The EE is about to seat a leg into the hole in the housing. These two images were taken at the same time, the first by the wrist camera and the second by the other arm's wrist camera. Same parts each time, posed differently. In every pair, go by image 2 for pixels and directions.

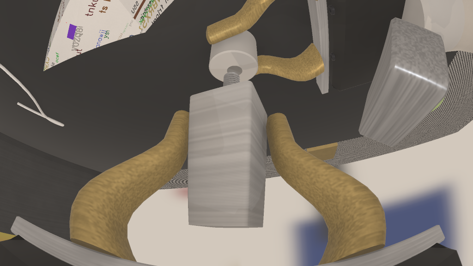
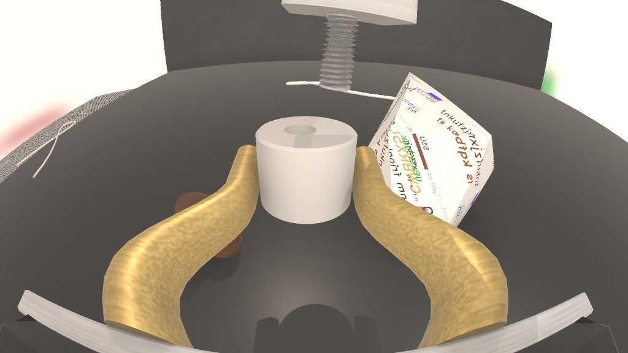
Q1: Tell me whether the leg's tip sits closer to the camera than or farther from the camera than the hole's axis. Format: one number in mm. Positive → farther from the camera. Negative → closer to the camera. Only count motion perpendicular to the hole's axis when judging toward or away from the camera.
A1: -1.6
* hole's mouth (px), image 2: (300, 129)
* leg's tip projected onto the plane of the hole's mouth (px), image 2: (332, 132)

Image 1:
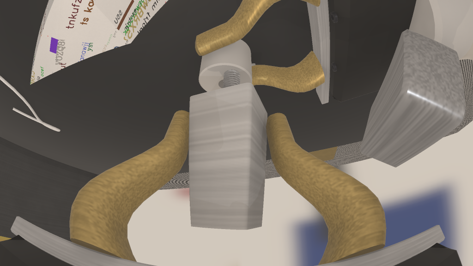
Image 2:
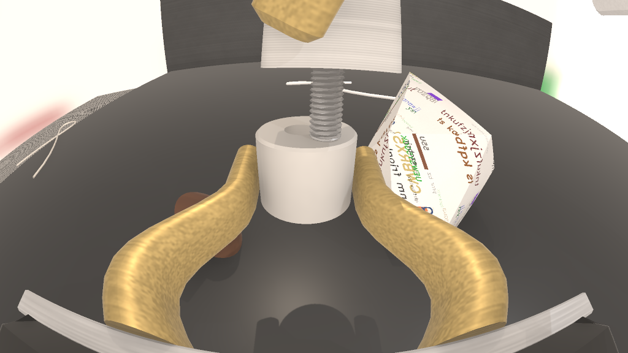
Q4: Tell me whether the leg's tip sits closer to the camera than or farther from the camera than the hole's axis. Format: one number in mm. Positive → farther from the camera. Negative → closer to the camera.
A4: -5.2
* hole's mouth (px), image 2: (300, 129)
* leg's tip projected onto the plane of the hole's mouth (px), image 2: (325, 137)

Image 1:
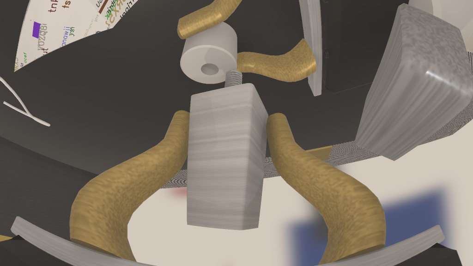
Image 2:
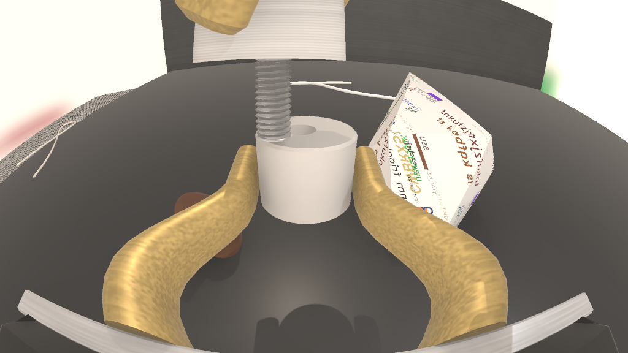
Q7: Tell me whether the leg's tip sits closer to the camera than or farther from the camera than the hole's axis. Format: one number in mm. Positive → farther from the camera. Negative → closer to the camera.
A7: -9.7
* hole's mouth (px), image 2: (300, 129)
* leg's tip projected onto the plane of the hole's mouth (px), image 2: (274, 143)

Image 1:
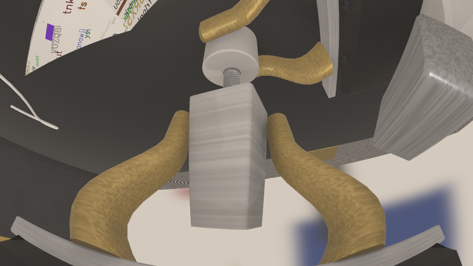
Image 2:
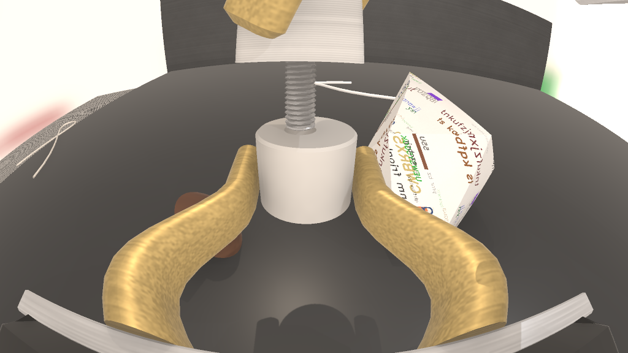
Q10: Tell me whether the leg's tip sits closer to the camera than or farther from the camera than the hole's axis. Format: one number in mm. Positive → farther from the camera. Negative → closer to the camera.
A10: 0.0
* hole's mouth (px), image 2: (300, 129)
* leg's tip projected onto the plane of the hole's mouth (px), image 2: (300, 129)

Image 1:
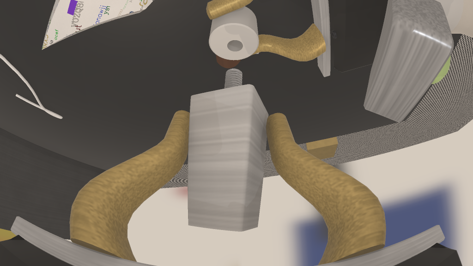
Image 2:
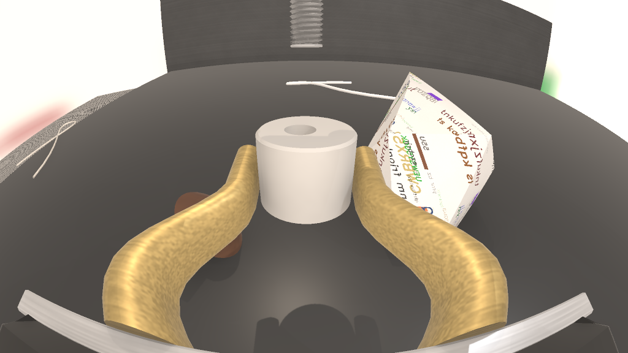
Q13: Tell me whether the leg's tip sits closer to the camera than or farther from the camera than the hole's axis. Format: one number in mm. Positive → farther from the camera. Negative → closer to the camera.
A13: -0.4
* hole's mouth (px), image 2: (300, 129)
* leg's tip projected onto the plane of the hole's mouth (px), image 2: (305, 130)
